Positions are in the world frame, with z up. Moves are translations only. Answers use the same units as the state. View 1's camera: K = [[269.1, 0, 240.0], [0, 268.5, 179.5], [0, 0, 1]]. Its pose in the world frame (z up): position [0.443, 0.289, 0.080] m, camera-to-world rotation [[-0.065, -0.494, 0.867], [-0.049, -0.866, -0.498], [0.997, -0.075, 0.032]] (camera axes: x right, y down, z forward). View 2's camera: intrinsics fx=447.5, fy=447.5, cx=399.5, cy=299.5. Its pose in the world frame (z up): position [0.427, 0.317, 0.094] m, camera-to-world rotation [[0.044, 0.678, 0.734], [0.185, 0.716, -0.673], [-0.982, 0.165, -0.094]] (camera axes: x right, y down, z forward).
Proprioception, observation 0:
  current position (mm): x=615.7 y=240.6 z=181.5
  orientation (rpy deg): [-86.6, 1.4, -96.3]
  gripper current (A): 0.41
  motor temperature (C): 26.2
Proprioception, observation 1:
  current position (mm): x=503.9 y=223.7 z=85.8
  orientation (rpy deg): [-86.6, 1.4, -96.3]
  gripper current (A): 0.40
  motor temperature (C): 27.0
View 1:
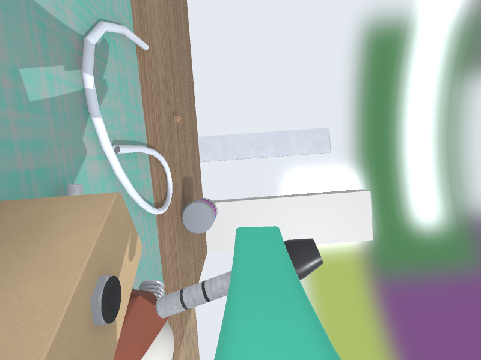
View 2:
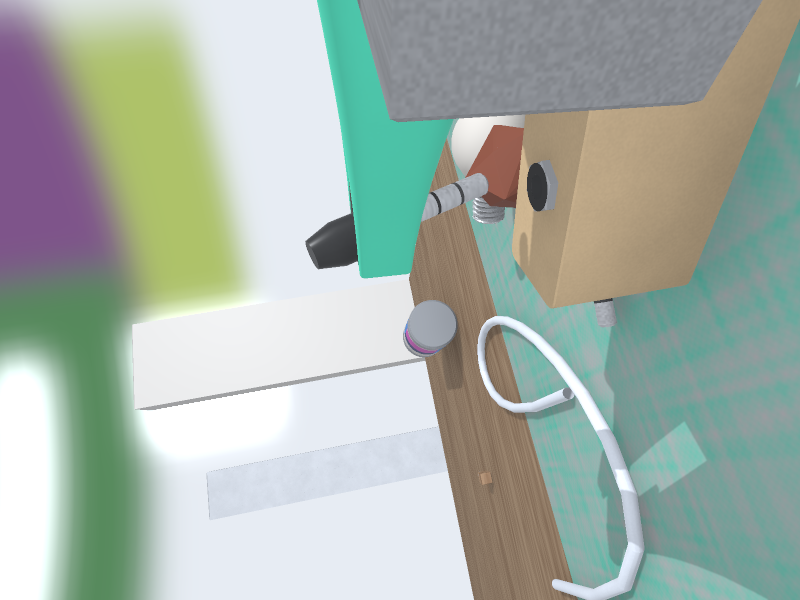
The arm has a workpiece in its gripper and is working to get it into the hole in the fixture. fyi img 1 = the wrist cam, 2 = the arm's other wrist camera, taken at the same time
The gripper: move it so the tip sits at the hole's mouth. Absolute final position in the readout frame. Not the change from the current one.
x=499.3 y=236.0 z=75.9
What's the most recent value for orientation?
[-86.6, 1.4, -96.3]
